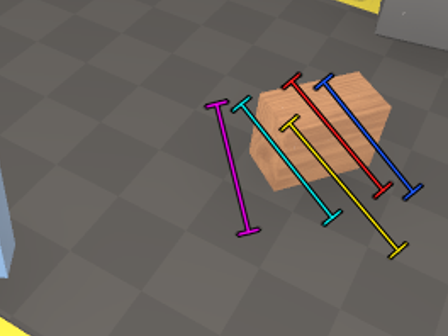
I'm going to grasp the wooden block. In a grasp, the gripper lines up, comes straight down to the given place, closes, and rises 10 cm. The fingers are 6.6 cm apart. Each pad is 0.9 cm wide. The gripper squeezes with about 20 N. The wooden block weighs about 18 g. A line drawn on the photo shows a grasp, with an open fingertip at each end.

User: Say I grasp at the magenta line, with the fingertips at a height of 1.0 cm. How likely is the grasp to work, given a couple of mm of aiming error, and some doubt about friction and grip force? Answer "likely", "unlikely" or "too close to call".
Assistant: unlikely
